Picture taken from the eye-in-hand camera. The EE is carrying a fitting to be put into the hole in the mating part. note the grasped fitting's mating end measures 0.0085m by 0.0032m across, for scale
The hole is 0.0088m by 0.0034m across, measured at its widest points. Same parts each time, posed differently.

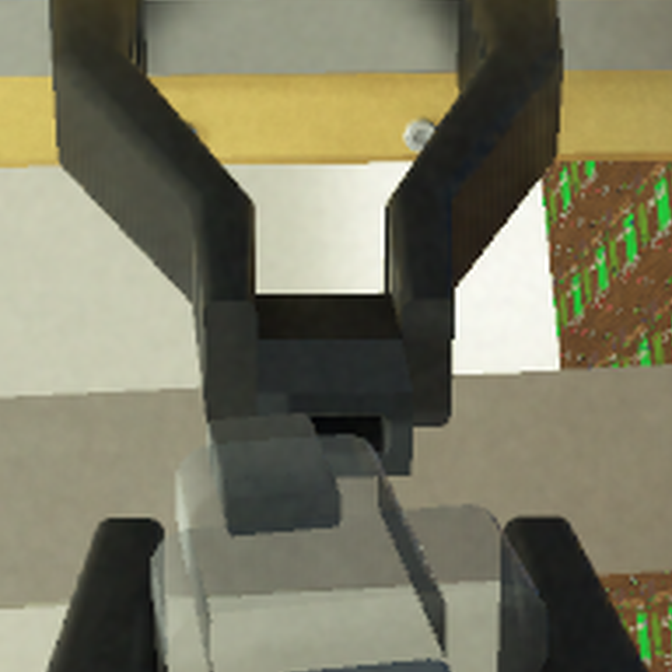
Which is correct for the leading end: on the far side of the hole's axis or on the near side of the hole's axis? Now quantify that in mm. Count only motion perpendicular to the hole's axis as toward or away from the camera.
3 mm to the near side
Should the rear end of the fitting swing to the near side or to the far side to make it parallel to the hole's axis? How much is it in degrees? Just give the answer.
0 deg
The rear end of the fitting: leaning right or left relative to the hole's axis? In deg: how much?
8 deg right
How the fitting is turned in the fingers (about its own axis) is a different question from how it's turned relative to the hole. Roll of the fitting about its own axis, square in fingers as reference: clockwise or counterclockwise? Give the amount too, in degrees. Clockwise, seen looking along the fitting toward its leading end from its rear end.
1 deg counterclockwise
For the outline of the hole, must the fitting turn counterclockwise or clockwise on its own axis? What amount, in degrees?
1 deg clockwise
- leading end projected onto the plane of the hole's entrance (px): (257, 413)
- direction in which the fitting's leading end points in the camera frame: [-0.16, -0.28, 0.95]
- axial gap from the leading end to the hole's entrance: 4 mm

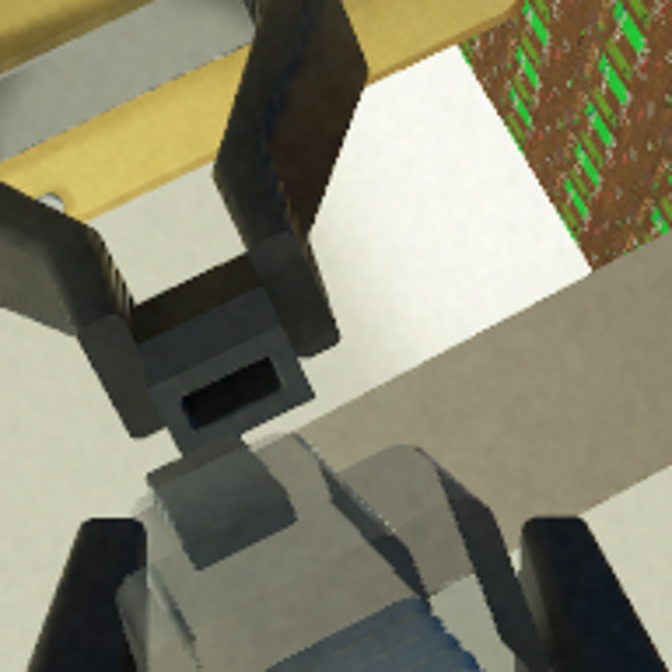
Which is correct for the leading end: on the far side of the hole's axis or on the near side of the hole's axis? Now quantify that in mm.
0 mm
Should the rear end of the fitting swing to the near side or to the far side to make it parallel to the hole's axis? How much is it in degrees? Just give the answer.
1 deg to the far side
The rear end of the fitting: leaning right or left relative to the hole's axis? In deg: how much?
8 deg right
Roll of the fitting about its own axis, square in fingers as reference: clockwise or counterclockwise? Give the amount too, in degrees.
22 deg counterclockwise
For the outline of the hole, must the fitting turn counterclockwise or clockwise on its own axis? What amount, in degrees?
4 deg counterclockwise
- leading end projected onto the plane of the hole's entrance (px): (182, 414)
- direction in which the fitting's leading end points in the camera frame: [-0.28, -0.16, 0.94]
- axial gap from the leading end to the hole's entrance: 12 mm

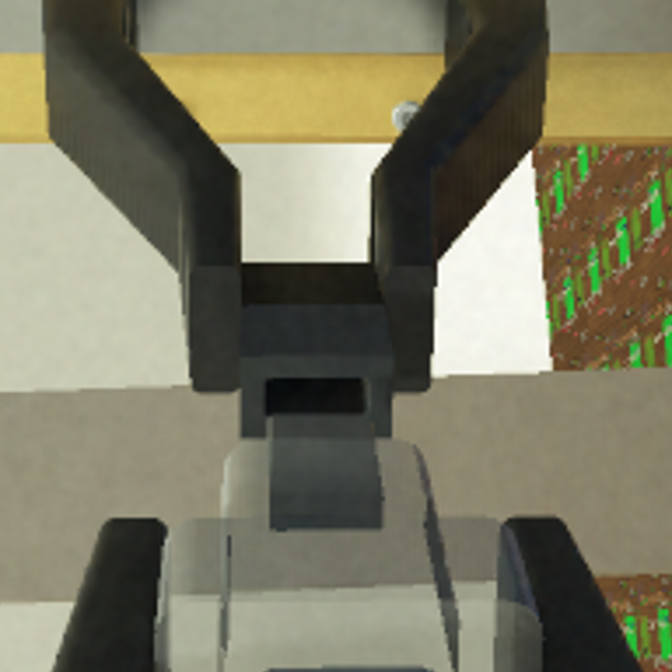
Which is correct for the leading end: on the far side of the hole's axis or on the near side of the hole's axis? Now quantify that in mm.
0 mm
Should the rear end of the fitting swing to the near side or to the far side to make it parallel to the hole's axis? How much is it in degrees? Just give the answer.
0 deg
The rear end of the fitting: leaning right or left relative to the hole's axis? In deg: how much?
0 deg
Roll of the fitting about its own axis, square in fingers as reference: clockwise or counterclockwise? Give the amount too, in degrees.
0 deg
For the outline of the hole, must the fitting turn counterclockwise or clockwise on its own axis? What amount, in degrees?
0 deg
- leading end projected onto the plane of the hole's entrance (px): (316, 397)
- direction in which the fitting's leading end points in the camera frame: [-0.02, -0.29, 0.96]
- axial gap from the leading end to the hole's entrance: 7 mm

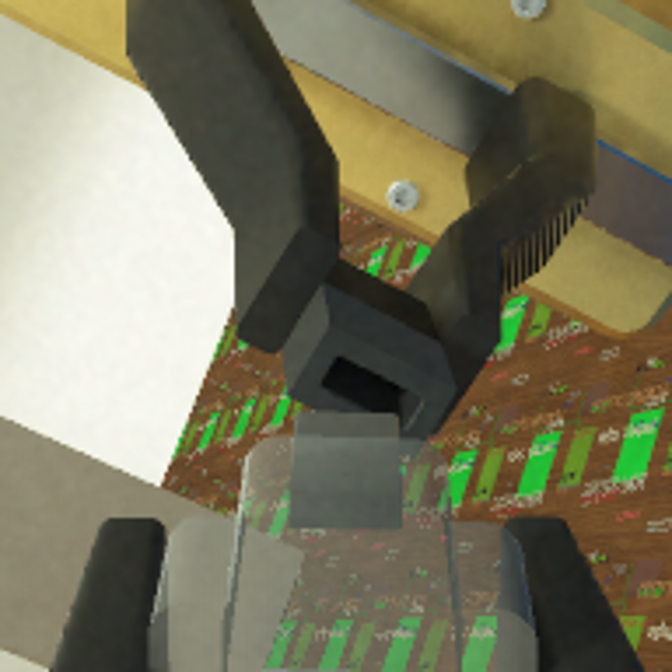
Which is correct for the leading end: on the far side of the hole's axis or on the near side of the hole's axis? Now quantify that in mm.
2 mm to the near side
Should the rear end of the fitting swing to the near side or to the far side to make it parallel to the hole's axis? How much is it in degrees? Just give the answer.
2 deg to the near side
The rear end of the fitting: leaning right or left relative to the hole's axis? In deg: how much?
5 deg left
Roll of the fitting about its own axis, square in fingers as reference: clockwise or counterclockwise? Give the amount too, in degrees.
0 deg
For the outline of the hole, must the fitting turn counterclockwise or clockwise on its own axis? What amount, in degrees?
29 deg clockwise
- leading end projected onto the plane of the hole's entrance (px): (336, 374)
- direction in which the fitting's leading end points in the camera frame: [0.04, -0.30, 0.95]
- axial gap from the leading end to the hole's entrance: 12 mm

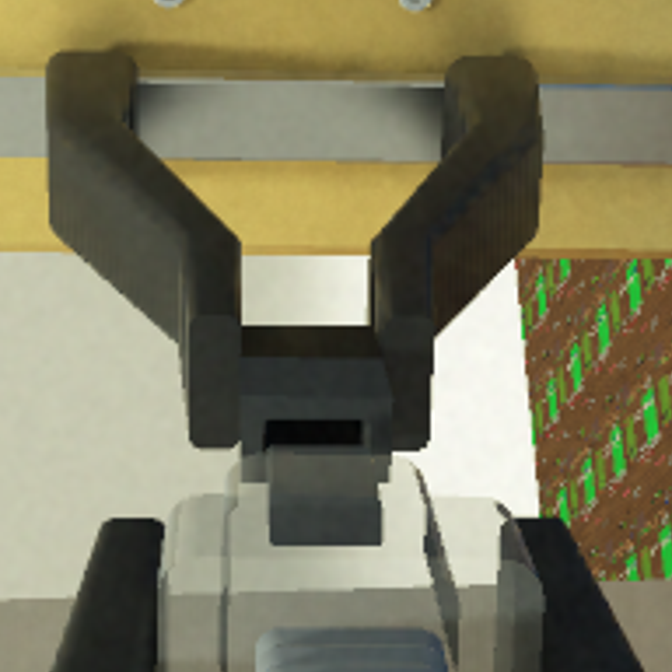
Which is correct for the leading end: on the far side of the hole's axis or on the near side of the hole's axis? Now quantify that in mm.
0 mm
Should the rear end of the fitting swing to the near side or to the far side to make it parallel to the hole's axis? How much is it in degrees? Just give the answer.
0 deg
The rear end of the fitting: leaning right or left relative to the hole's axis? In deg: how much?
0 deg
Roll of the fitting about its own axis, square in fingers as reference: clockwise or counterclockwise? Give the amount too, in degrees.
1 deg clockwise
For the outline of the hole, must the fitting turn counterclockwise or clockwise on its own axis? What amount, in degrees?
0 deg
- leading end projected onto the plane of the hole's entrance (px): (315, 439)
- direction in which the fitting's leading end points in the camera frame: [-0.02, -0.18, 0.98]
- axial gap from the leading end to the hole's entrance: 6 mm

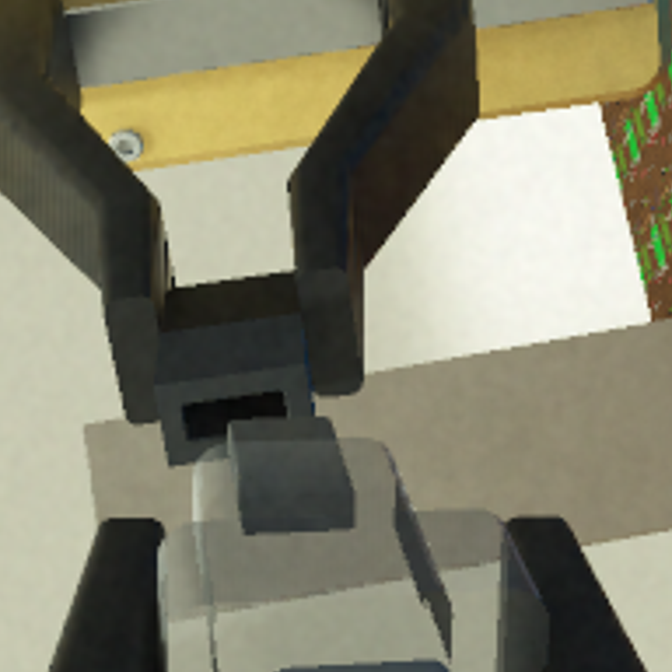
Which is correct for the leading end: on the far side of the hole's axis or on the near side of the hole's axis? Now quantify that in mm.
1 mm to the near side
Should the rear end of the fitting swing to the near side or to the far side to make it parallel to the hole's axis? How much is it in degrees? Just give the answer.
0 deg
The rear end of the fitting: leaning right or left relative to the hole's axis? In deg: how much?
5 deg right
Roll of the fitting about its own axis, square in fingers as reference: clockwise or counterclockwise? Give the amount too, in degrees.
0 deg
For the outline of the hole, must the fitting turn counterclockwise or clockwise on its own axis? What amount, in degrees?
9 deg counterclockwise
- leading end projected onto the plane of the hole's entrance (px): (277, 400)
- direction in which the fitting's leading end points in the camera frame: [-0.11, -0.28, 0.95]
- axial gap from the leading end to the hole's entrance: 7 mm
